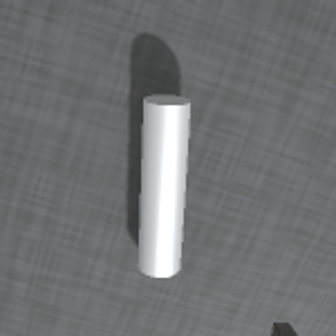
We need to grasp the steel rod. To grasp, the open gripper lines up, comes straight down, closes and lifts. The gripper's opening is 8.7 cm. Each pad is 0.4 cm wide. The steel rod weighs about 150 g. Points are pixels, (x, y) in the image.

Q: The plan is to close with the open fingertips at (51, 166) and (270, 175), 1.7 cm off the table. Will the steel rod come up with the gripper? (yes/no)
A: no
